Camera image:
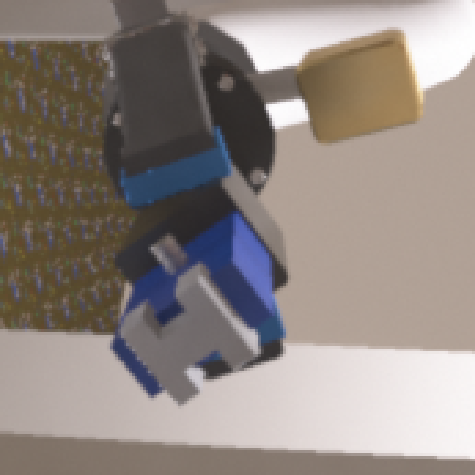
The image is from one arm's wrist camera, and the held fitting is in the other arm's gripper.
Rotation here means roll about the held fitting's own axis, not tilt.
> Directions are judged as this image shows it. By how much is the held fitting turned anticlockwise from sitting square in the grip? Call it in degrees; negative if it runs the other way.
18.3
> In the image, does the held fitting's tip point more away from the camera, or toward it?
toward
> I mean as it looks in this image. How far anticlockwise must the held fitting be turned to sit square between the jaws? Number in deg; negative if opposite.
-18.3
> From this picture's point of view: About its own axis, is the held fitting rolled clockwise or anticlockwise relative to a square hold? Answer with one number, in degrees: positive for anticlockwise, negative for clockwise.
18.3
